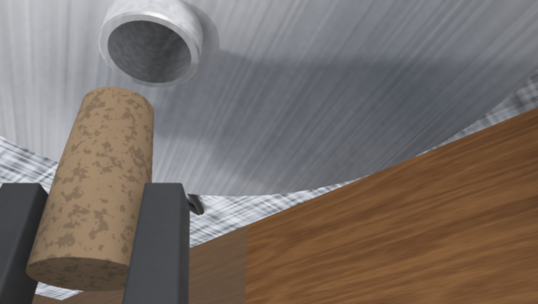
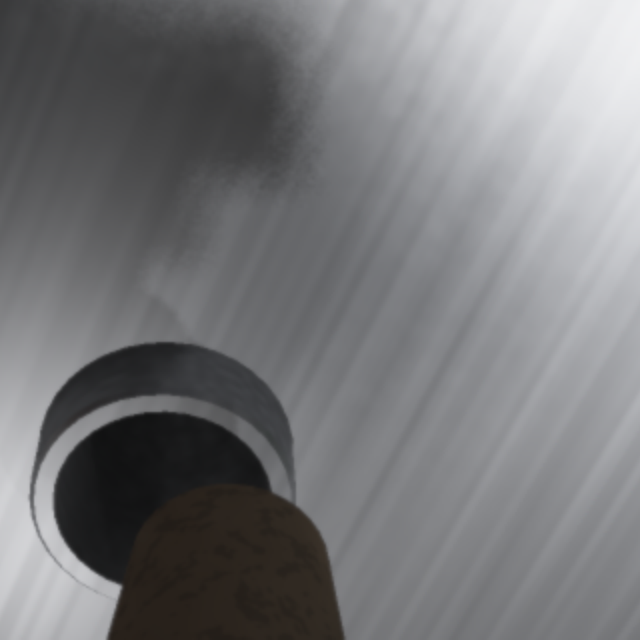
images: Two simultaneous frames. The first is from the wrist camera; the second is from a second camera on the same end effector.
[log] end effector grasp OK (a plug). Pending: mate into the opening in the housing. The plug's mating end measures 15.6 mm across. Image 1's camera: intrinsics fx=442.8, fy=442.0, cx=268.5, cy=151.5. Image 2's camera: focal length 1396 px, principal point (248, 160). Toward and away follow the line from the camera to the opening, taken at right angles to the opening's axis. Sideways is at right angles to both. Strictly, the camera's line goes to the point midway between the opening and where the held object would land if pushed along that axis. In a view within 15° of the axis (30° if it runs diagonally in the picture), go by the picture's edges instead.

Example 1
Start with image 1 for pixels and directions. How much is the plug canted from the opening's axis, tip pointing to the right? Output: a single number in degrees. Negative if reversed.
-3
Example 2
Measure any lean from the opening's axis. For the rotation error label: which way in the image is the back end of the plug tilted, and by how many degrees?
Right, 3°
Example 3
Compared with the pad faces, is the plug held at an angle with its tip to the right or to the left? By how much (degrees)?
left, 2 degrees
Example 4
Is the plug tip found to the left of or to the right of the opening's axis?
left
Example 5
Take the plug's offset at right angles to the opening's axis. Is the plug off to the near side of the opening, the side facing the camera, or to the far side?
far
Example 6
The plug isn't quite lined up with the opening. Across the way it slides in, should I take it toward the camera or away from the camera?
toward
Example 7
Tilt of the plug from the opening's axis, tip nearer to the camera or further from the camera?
nearer
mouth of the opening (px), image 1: (149, 54)
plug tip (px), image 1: (118, 109)
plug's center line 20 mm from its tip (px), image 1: (100, 203)
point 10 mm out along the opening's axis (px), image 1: (141, 90)
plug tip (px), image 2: (229, 569)
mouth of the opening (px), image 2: (163, 504)
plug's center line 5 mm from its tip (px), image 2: (227, 619)
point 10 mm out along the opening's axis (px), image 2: (157, 596)
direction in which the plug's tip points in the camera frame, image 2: [0.01, -0.34, 0.94]
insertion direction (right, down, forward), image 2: [-0.02, -0.39, 0.92]
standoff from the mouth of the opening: 11.5 mm
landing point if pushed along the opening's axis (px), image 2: (229, 465)
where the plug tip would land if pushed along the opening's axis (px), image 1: (130, 67)
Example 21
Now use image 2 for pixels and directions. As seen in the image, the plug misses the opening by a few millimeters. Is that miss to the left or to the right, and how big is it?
To the right, 4.8 mm
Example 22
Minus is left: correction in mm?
-4.8 mm
